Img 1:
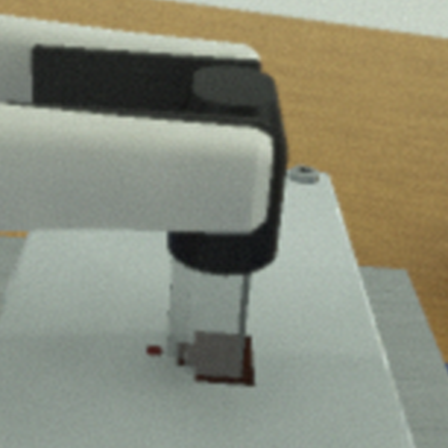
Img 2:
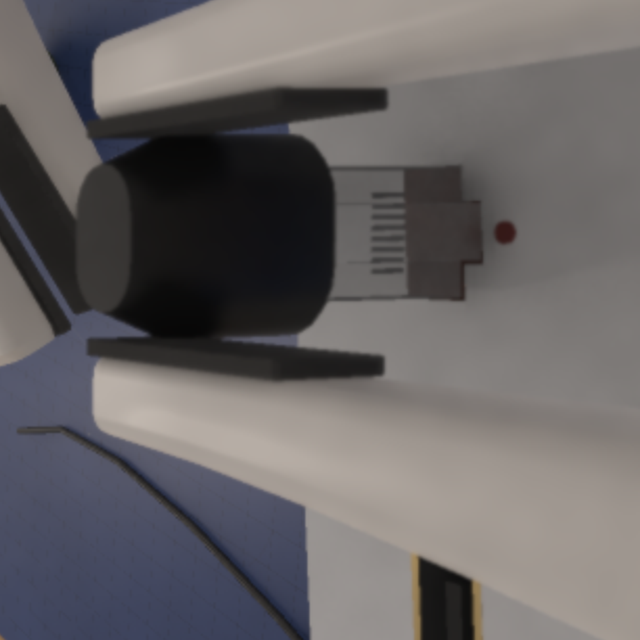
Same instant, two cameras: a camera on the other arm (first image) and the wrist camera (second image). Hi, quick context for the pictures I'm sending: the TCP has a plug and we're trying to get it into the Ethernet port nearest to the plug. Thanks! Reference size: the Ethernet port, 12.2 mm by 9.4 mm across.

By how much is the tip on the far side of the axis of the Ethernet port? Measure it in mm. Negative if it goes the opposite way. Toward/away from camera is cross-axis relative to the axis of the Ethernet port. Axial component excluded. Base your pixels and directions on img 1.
0
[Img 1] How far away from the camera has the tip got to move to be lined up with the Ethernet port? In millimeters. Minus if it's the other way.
0
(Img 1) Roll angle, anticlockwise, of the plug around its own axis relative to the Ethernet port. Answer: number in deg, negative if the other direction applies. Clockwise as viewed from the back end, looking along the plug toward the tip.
0
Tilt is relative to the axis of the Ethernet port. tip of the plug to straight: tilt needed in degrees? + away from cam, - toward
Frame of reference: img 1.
-3°
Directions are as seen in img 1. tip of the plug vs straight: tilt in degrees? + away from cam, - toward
+3°
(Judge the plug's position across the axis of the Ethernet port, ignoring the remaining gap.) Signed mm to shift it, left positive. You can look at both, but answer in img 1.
-2 mm
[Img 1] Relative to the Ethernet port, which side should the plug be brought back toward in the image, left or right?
Right
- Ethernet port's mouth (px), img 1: (224,357)
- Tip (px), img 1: (212,349)
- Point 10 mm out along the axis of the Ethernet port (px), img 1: (232,284)
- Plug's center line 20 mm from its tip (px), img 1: (224,200)
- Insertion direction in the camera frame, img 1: [-0.09, 0.88, 0.46]
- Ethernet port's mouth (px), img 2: (433,233)
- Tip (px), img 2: (435,232)
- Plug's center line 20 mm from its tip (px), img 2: (240,236)
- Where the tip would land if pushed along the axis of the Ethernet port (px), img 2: (446,231)
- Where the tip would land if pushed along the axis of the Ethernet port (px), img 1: (211,357)
